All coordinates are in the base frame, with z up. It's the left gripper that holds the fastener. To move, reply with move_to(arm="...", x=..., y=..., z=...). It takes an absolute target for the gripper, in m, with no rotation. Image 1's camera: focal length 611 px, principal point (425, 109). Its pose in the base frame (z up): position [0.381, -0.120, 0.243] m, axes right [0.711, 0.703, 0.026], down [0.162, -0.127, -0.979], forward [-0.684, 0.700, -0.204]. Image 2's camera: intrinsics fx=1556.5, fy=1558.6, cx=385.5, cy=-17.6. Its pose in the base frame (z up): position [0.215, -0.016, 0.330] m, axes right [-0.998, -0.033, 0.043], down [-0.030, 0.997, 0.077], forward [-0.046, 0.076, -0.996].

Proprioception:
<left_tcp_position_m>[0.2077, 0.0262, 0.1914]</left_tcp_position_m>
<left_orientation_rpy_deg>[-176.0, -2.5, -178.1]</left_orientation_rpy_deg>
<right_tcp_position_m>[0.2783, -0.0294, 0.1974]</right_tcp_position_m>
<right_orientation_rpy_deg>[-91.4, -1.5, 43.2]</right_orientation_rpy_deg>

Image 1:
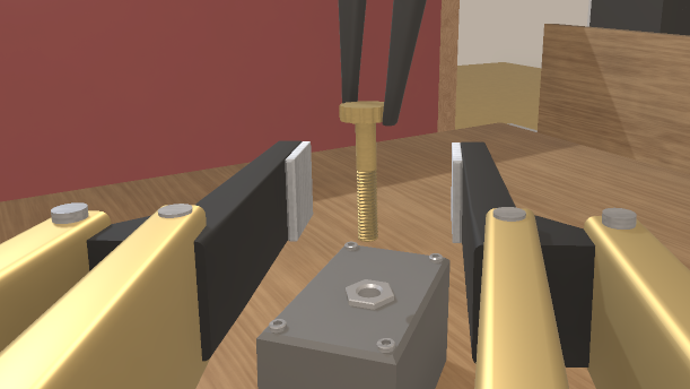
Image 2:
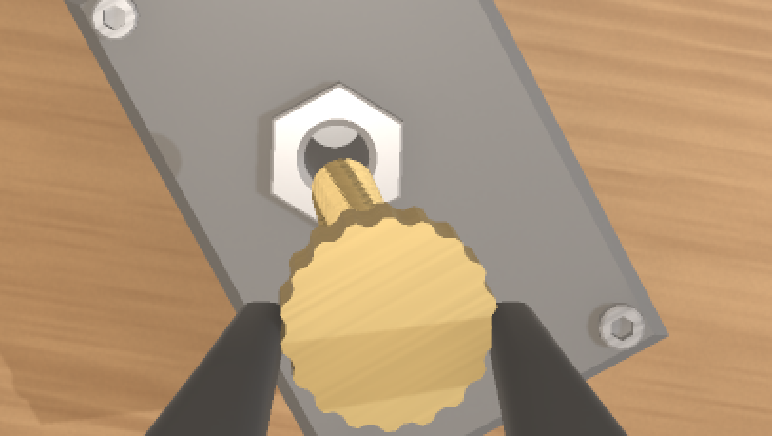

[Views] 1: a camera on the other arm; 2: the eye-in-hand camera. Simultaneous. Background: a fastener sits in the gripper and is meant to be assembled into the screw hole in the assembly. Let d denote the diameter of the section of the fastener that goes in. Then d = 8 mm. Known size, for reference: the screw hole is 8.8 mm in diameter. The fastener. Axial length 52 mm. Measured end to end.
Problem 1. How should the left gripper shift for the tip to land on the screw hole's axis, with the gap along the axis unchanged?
move_to(arm="left", x=0.2082, y=0.0267, z=0.1914)

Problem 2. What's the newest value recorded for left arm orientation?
[-176.0, -2.5, -178.1]
